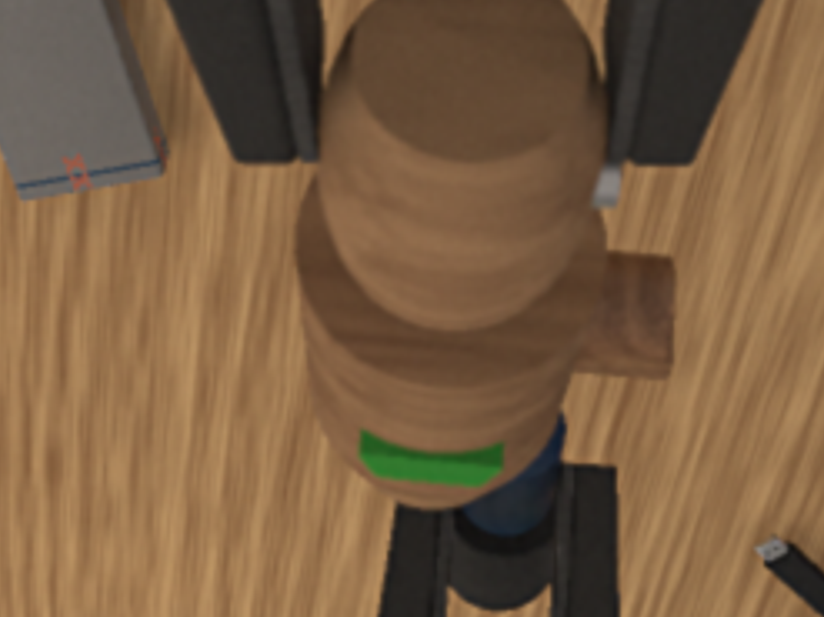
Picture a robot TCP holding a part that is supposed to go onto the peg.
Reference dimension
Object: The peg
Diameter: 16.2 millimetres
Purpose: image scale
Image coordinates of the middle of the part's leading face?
(432, 420)
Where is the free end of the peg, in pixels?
(513, 424)
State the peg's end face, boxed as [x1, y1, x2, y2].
[472, 385, 554, 463]
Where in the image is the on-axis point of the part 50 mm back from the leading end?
(446, 284)
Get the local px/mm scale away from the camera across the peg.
6.4
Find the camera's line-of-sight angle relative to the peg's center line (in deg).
18°
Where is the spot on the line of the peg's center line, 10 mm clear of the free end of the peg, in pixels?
(516, 402)
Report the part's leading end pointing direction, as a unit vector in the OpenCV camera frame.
[-0.03, 0.42, 0.91]
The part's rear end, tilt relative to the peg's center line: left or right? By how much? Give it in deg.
right, 2°
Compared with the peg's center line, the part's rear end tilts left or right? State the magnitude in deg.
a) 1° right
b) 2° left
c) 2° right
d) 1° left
c
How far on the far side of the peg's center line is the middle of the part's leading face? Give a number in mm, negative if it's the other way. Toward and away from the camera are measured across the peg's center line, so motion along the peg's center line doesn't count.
-3
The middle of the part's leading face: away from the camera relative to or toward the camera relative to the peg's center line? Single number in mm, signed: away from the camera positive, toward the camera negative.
-3
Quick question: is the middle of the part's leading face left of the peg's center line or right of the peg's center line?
left
